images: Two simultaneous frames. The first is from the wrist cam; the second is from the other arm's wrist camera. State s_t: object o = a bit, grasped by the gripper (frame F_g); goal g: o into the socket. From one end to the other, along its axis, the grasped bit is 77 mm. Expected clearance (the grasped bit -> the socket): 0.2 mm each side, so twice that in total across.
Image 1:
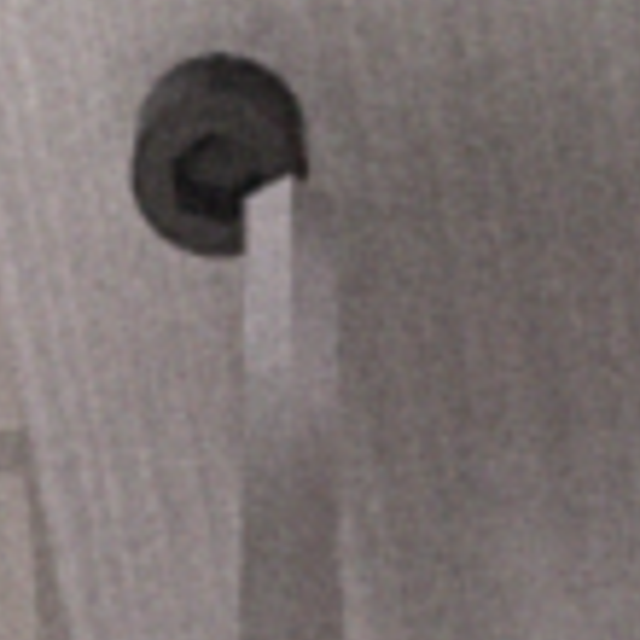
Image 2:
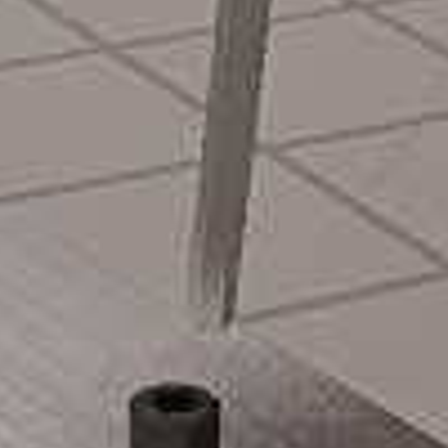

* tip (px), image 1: (290, 217)
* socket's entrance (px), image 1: (218, 178)
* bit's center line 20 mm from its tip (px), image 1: (290, 436)
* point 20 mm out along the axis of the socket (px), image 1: (211, 330)
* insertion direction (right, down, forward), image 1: [0.00, -0.38, 0.93]
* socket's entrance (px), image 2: (175, 402)
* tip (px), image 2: (208, 321)
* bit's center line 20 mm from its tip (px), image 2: (229, 133)
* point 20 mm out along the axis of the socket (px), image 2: (181, 204)
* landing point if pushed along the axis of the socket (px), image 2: (205, 392)
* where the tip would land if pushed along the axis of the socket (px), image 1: (290, 166)
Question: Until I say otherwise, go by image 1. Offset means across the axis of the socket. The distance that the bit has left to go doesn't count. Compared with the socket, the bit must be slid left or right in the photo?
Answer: Left
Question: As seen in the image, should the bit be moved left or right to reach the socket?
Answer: Left
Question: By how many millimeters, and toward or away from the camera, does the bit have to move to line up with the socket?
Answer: 0.7 mm away from the camera.
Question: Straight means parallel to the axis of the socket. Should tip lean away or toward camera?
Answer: away
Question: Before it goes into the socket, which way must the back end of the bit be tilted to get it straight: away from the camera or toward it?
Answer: The back end must be tilted 8° toward the camera.
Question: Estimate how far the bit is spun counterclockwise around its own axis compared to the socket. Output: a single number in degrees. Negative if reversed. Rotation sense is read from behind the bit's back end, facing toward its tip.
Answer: -9
